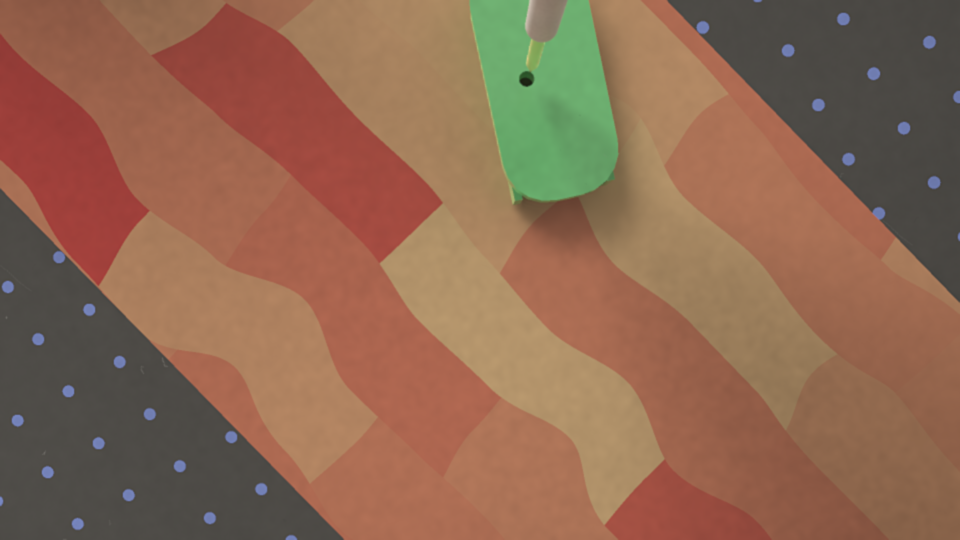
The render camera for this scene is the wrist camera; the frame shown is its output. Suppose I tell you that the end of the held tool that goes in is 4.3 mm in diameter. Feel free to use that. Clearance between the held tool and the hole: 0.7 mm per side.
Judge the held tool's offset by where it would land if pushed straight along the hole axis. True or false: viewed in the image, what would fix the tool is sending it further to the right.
False
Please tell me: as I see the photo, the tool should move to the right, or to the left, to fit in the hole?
To the left
